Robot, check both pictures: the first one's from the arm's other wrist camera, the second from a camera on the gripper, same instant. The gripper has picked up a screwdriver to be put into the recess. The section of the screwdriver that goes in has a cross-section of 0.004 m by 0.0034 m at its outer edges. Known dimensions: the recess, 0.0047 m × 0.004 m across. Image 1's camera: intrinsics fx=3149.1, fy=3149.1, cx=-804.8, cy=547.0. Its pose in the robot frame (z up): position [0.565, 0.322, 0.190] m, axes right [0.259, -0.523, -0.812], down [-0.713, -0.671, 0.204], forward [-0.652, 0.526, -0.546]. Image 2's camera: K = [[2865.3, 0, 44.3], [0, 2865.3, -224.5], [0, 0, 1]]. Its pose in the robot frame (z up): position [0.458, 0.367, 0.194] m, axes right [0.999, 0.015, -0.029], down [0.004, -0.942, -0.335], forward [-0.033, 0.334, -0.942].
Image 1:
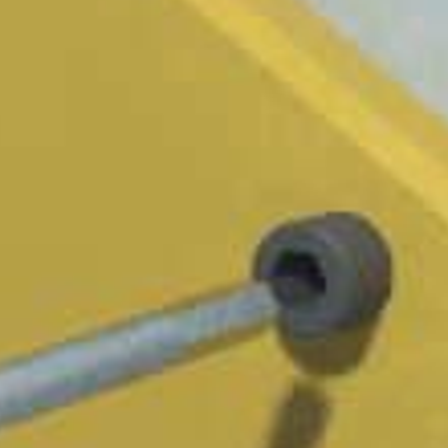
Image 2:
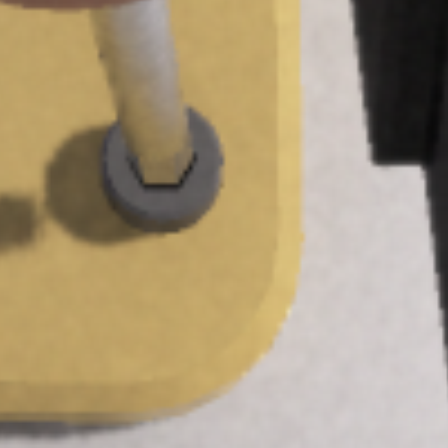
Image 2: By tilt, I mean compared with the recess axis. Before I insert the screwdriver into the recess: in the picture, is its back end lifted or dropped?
Dropped

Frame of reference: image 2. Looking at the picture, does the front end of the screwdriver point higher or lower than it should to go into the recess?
higher

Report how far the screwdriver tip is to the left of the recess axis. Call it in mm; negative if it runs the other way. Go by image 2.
0.1

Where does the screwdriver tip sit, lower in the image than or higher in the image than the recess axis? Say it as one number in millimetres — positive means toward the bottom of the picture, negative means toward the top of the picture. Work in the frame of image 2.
1.1

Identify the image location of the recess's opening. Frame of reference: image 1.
(297, 281)

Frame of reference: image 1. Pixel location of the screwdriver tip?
(256, 306)

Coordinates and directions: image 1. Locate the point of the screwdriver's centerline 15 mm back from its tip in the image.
(106, 358)

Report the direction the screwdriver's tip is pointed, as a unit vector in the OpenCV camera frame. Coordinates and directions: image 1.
[0.81, -0.26, 0.53]

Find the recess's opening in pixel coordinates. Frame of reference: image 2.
(161, 158)

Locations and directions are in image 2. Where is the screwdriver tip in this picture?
(161, 157)

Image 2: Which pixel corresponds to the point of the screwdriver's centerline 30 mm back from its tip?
(138, 56)

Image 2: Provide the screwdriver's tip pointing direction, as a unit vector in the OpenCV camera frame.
[0.08, 0.30, 0.95]

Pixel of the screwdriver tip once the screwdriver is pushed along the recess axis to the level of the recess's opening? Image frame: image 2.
(160, 175)

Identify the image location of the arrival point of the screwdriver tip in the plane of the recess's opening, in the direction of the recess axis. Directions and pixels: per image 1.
(308, 292)
